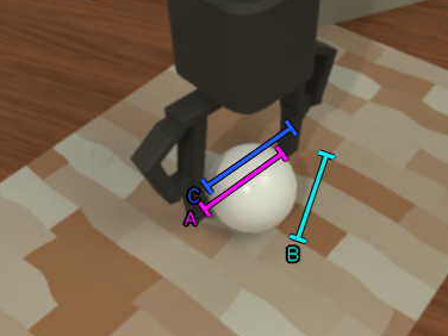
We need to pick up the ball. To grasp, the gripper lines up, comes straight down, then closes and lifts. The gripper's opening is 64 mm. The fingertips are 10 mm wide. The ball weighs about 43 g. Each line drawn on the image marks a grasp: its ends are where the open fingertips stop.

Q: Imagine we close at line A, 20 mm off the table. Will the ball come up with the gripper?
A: Yes
